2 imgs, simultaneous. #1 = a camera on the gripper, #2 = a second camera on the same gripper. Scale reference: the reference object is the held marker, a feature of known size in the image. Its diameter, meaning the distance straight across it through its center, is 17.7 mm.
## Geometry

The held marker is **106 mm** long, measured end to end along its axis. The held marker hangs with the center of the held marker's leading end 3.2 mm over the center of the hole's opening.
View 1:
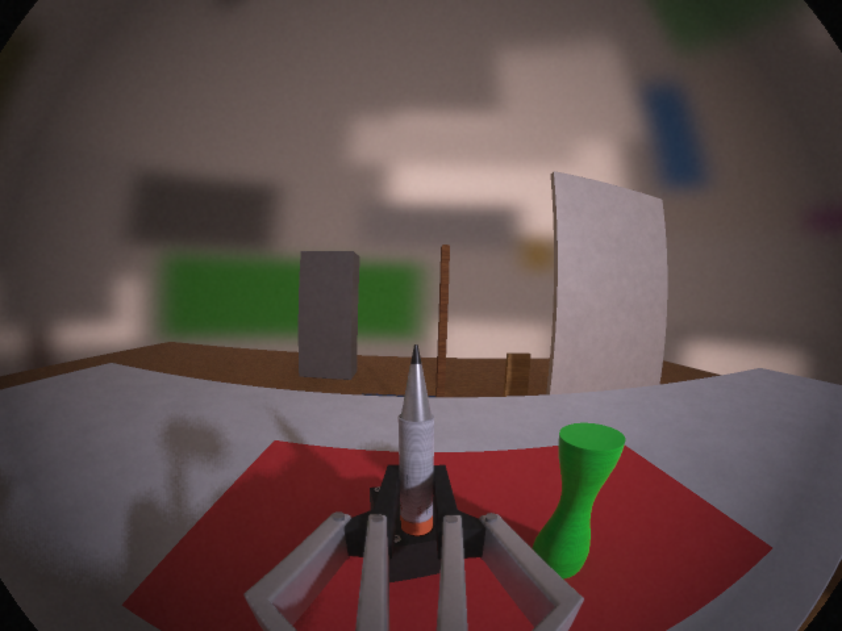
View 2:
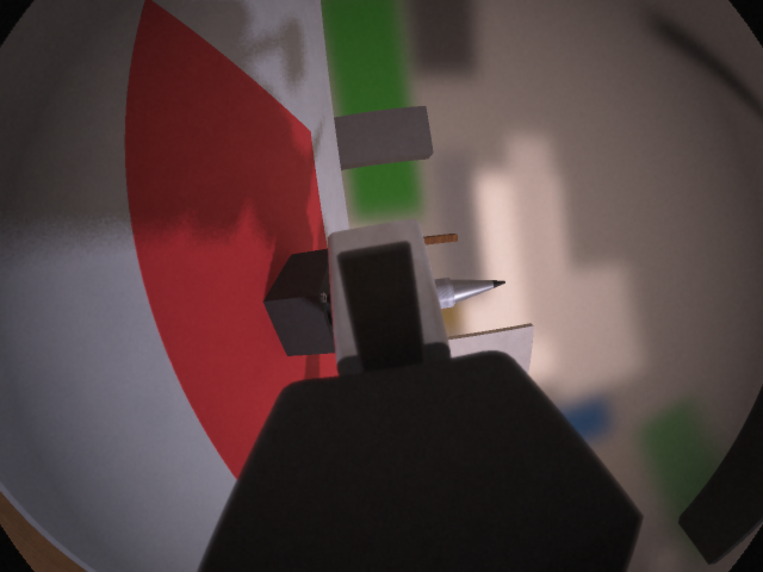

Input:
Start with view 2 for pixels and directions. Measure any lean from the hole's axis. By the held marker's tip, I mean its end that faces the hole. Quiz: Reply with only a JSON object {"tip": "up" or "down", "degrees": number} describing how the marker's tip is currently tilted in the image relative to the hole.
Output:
{"tip": "down", "degrees": 3}
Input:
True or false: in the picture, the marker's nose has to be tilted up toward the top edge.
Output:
True
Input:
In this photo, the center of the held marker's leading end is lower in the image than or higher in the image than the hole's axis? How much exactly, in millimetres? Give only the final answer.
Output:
lower, 1 mm
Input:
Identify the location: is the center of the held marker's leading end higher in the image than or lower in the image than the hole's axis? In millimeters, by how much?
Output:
lower, 1 mm
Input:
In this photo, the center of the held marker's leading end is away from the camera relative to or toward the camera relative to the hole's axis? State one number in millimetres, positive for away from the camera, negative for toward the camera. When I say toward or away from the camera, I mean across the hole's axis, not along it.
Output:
-5
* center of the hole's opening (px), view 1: x=417, y=525
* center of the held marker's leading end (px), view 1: x=416, y=527
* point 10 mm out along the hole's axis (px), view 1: x=418, y=513
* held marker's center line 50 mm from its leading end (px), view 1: x=416, y=452
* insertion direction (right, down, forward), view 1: [-0.03, 1.00, 0.05]
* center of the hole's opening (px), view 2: x=330, y=309
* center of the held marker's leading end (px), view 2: x=334, y=311
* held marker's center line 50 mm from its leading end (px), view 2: x=417, y=297
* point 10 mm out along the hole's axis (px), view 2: x=346, y=307
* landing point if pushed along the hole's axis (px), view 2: x=328, y=311
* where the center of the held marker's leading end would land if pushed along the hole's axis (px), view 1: x=416, y=530
